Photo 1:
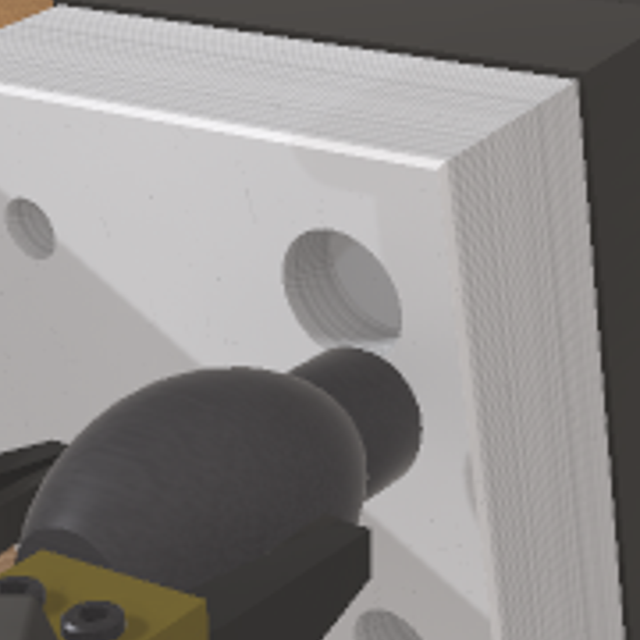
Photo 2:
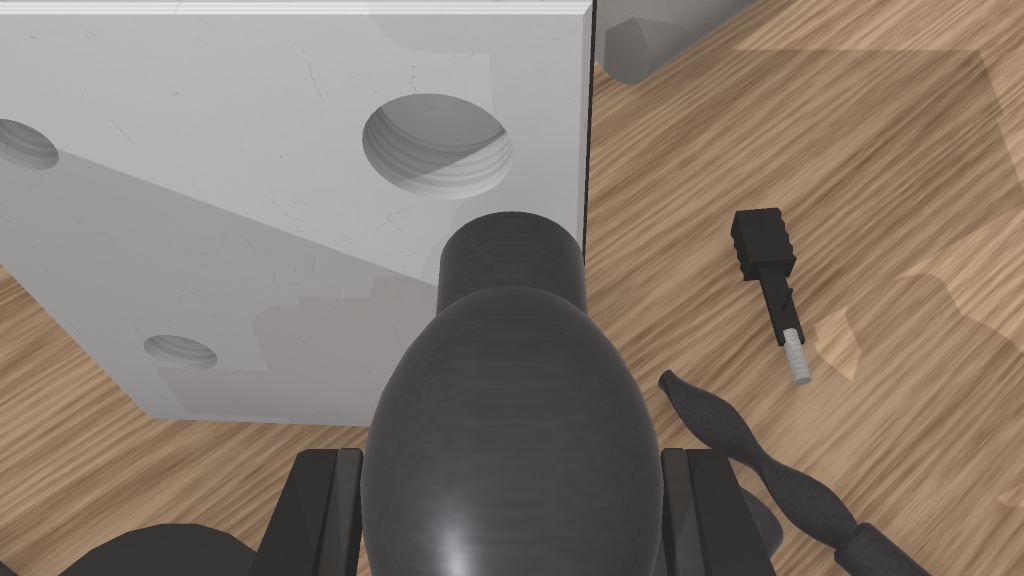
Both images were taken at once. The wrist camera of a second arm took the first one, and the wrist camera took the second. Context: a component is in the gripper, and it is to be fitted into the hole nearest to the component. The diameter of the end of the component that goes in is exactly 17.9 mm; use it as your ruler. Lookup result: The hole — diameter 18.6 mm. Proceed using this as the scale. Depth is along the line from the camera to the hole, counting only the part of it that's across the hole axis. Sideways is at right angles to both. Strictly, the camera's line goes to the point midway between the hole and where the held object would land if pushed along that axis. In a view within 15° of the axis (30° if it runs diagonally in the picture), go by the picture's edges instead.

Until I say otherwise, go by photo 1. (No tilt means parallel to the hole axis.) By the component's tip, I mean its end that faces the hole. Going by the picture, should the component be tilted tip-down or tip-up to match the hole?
tip-up
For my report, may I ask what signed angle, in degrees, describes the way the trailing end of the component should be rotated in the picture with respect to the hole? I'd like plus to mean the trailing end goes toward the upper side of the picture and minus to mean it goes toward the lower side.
-4°
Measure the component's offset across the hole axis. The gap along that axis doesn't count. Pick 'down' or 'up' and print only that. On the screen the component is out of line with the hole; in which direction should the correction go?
up
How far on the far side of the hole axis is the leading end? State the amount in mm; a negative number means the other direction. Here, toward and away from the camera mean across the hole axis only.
-1.5
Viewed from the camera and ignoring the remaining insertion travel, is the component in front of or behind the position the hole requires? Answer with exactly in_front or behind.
in_front
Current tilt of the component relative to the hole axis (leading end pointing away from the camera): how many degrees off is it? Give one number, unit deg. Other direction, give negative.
8
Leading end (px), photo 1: (362, 414)
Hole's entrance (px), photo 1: (341, 297)
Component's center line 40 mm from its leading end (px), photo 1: (140, 550)
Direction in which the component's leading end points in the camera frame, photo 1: [0.42, -0.26, 0.87]
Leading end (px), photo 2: (512, 261)
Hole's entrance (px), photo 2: (437, 150)
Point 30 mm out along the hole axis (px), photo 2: (405, 365)
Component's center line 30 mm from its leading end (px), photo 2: (512, 475)
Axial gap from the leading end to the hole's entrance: 9.7 mm
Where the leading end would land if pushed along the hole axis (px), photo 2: (516, 202)
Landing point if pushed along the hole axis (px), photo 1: (410, 378)
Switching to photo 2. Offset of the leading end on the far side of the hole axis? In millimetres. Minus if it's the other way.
8.0
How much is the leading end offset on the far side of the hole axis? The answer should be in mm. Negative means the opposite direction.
8.0
